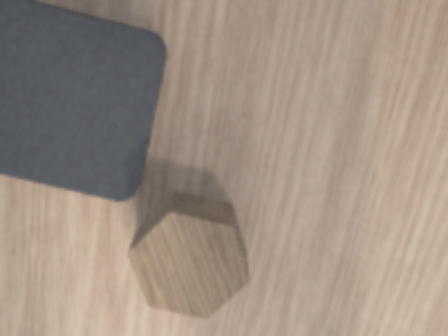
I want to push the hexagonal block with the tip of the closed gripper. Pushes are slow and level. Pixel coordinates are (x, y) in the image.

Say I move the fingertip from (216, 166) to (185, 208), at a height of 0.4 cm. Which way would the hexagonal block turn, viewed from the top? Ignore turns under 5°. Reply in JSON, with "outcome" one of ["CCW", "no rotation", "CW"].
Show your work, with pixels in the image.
In the image, it goes mostly down.
The center of mass is at (190, 254). Projected to the push's height, it's at (191, 245).
The push's line passes left of the center of mass.
Pushing down, left of the center of mass, turns it counterclockwise.
Answer: {"outcome": "CCW"}
